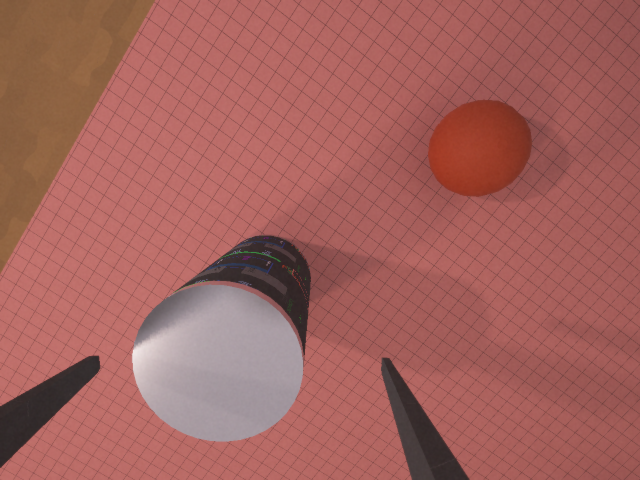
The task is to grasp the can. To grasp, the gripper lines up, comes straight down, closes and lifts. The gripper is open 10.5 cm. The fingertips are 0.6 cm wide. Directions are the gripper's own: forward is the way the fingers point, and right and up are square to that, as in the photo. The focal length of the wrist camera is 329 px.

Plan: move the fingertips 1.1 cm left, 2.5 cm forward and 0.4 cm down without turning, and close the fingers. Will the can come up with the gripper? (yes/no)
yes

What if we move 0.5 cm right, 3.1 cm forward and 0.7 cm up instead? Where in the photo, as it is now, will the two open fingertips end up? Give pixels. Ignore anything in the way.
[153, 311] and [380, 313]

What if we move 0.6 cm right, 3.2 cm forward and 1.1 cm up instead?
[156, 302] and [382, 303]

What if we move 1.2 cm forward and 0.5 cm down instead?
[121, 357] and [376, 358]

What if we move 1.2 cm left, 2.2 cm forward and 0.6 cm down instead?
[106, 347] and [344, 349]

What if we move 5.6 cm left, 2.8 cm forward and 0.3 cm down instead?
[18, 334] and [247, 335]
